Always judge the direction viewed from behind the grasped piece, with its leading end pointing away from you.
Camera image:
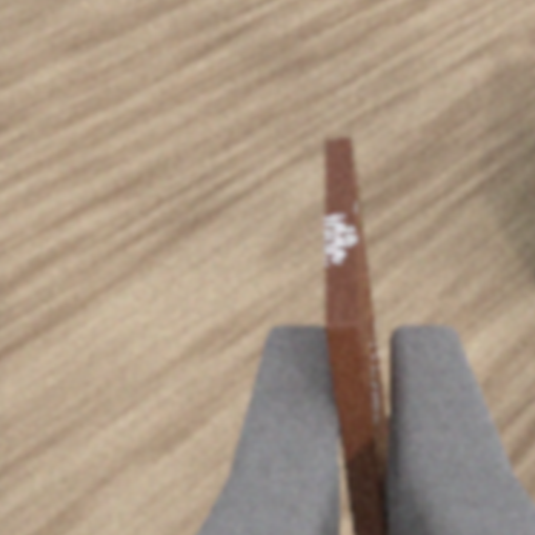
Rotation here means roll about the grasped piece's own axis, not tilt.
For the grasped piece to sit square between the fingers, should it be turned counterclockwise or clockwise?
clockwise
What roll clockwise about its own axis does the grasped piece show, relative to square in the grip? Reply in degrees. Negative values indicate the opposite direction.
-7
